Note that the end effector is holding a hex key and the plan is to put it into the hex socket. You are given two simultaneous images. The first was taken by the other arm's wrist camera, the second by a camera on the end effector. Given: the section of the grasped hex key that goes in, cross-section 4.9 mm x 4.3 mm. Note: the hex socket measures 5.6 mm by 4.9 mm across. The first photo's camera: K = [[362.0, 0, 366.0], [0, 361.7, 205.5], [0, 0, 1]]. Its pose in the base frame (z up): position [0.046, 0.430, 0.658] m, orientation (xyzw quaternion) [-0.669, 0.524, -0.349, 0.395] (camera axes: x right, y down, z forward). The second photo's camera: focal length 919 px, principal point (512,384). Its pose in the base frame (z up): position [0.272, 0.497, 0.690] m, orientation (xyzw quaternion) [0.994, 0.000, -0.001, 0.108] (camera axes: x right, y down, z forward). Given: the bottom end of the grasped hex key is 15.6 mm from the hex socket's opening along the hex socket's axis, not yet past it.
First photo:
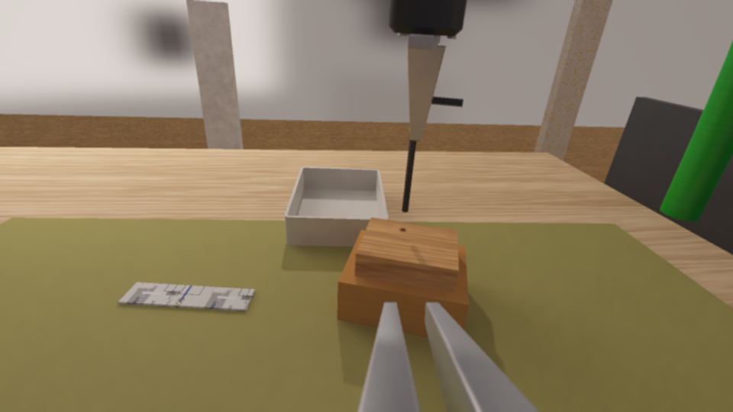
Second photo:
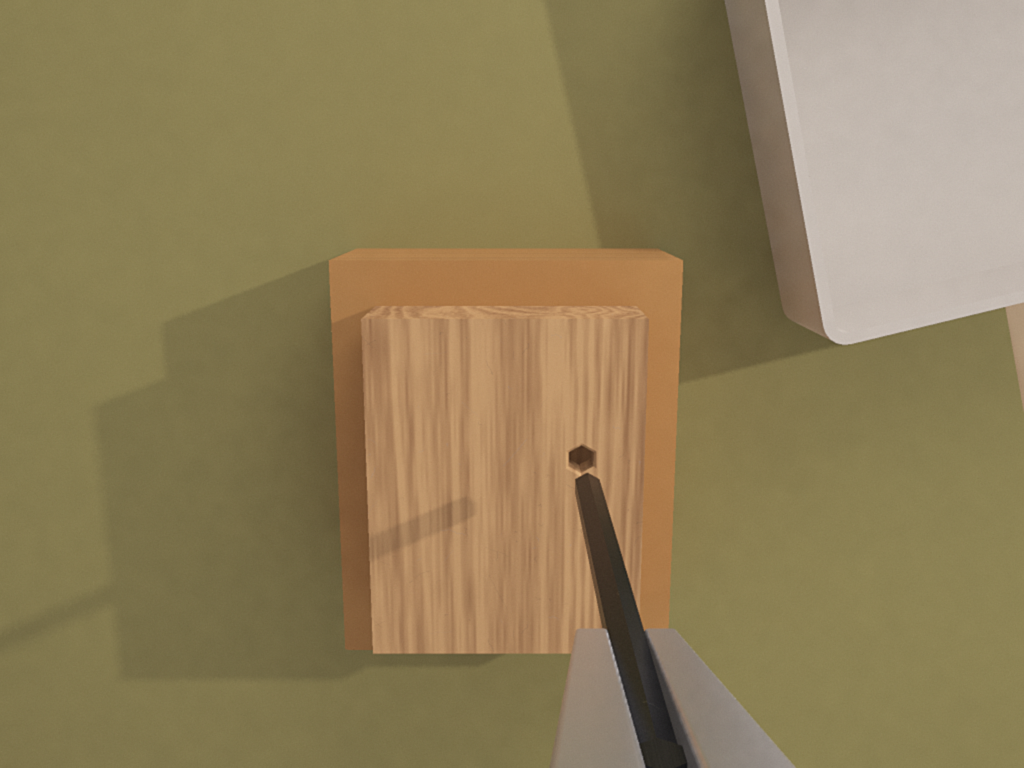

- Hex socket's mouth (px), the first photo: (403,229)
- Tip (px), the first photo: (404,211)
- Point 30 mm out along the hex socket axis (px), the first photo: (407,193)
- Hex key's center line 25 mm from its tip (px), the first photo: (408,179)
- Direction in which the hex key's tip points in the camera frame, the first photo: [-0.05, 0.89, 0.44]
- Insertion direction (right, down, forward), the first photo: [-0.05, 0.89, 0.44]
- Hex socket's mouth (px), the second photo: (581,459)
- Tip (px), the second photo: (587,485)
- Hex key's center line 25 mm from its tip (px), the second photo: (600,539)
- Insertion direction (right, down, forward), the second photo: [0.00, -0.21, 0.98]
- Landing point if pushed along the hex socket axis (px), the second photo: (580,458)
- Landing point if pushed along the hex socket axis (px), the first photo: (402,229)
